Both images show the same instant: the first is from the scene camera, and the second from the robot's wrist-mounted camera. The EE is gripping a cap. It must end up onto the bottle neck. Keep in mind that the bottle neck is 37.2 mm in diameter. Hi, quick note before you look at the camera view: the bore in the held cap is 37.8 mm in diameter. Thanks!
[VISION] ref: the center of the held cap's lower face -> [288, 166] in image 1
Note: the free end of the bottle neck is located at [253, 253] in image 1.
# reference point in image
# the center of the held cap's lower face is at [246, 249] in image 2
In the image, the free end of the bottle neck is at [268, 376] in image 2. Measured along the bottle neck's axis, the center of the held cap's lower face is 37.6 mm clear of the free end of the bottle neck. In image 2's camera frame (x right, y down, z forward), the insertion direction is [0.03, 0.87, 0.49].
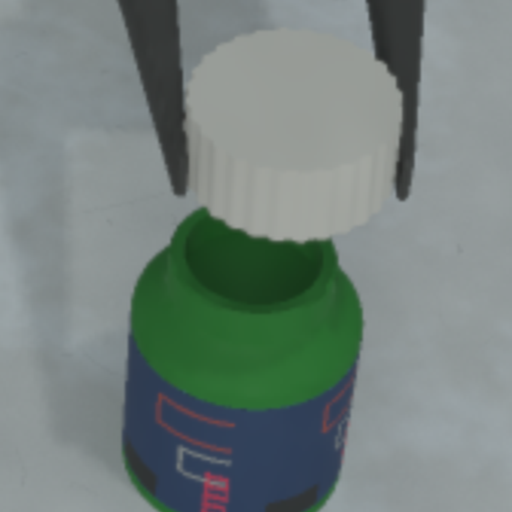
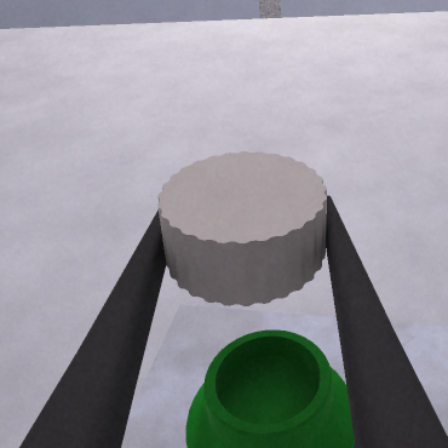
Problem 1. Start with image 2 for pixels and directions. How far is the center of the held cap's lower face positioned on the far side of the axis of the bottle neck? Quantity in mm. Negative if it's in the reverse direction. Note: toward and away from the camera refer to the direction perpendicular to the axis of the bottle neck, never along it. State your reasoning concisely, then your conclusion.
Image 2: lower end at [246, 249], bottle neck at [268, 376]
Image 1: lower end at [288, 166], bottle neck at [253, 253]
Let g be the gap along the axis, d the offset away from image 2's camera, and s the offset to the right in image 2
s ≈ -2.5 mm
In image 2 it looks 33.0 mm out along the axis: 0.63 g + 0.77 d + 0.01 s = 33.0
In image 1 it looks 18.6 mm out along the axis: 0.7 g - 0.69 d - 0.16 s = 18.6
Solving: g = 37.8 mm, d = 12.0 mm
Answer: 12.0
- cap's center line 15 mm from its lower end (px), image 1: [292, 112]
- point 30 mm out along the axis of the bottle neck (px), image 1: [264, 154]
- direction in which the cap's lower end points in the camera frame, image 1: [0.03, 0.76, 0.65]
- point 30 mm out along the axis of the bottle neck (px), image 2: [261, 299]
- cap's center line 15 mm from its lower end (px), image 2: [244, 204]
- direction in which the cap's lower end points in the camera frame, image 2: [-0.01, 0.87, 0.49]
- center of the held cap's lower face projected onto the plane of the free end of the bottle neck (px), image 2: [256, 345]
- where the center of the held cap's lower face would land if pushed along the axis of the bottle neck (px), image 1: [273, 293]
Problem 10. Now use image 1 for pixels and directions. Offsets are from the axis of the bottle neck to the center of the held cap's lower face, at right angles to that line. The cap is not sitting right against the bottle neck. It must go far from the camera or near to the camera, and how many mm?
Far from the camera, by 11.0 mm.
